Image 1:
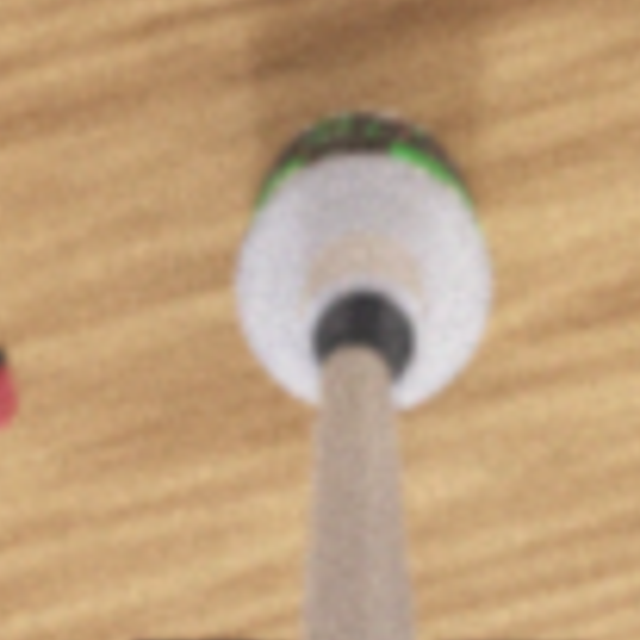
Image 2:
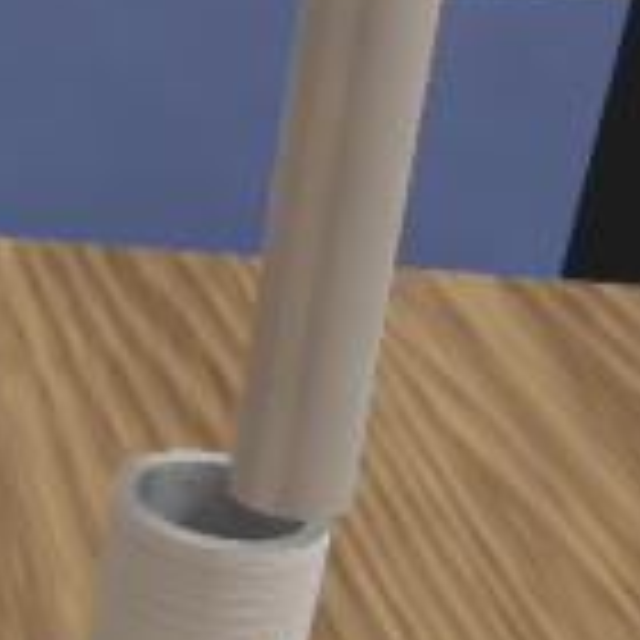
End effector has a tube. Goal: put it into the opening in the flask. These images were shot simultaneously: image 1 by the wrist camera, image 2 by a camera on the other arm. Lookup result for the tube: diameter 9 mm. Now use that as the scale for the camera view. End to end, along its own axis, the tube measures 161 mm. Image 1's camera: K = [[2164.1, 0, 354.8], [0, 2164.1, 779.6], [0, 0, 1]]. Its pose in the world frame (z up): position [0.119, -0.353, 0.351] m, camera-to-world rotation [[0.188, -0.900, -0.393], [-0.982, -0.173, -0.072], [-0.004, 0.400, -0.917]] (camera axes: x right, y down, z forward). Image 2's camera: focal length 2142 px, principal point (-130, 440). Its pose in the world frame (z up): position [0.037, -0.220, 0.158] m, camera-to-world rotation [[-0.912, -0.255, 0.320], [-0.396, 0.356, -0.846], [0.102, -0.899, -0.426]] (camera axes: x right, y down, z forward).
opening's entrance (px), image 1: (363, 342)
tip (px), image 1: (354, 384)
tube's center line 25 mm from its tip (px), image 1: (355, 428)
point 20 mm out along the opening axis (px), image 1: (363, 381)
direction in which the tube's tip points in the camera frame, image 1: [0.00, -0.37, 0.93]
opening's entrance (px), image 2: (222, 499)
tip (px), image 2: (288, 492)
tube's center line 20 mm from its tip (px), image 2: (331, 234)
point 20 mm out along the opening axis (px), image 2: (271, 247)
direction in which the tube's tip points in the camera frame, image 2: [-0.07, 0.91, 0.41]
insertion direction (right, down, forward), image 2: [-0.10, 0.90, 0.43]
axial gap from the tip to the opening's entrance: 2.1 mm
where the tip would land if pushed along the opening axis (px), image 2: (283, 517)
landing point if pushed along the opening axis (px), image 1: (355, 380)
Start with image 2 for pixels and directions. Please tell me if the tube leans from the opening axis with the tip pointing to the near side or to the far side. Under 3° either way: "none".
none
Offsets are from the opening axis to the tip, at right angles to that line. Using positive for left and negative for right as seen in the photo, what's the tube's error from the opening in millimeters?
-4.7 mm
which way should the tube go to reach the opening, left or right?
left
